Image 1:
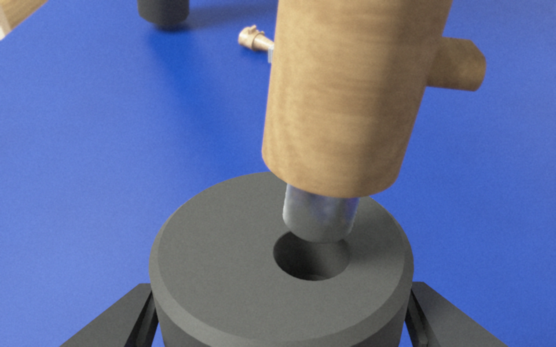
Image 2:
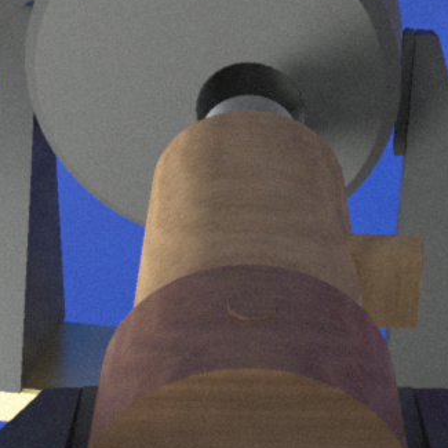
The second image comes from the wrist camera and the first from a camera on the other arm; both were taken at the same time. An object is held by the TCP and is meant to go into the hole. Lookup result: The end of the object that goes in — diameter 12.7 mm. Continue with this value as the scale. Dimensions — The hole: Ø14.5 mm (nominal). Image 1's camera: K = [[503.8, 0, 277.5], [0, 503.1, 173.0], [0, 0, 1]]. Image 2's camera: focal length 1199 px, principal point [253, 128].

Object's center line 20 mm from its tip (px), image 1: [337, 123]
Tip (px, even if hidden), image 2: [248, 138]
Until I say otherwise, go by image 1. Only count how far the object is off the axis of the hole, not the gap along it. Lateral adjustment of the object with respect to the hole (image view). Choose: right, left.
Left
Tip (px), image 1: [317, 220]
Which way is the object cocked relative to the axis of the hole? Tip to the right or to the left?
Left
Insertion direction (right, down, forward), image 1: [0.01, 0.82, 0.57]
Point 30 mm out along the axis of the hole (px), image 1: [318, 109]
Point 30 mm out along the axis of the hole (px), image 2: [217, 226]
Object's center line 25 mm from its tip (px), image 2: [248, 242]
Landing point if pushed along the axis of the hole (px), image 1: [315, 251]
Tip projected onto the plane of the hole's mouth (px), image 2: [255, 113]
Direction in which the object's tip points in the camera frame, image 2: [0.00, -0.45, 0.89]
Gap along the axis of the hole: 8 mm
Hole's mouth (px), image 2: [250, 113]
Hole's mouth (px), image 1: [312, 251]
